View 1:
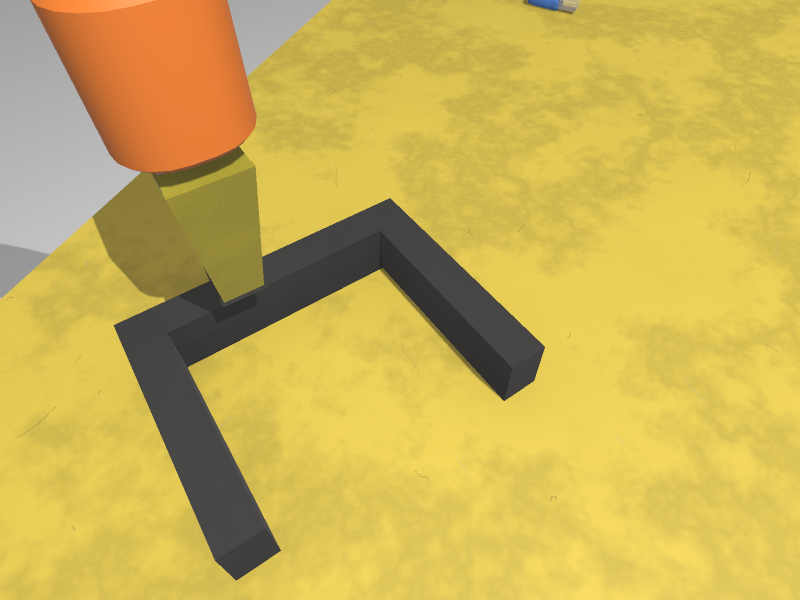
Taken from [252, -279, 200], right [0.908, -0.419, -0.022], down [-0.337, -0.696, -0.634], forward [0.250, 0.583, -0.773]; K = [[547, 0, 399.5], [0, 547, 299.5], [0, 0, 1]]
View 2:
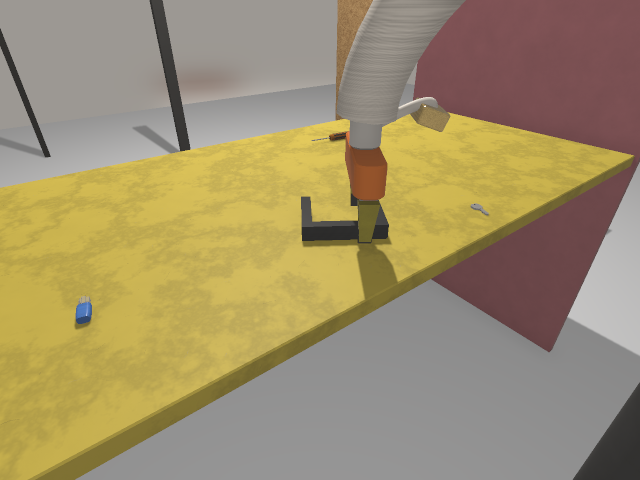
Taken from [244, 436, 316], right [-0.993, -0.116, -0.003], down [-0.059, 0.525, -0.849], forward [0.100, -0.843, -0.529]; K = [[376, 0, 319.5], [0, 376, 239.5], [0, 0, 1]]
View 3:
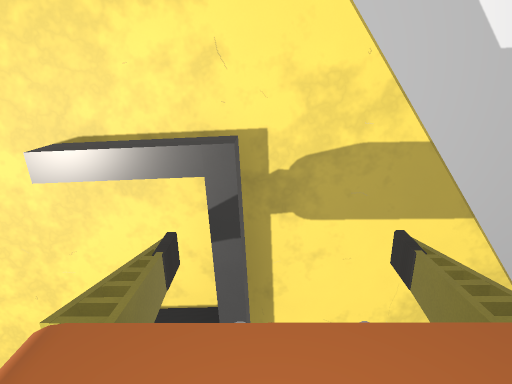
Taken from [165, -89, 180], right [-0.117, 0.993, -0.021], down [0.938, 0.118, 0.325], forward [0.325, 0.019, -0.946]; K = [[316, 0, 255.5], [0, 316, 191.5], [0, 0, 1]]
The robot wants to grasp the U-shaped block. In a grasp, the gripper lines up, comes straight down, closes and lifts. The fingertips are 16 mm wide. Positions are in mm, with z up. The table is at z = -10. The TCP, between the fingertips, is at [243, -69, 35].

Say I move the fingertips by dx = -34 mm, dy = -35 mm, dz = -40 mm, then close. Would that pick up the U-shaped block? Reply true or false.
false
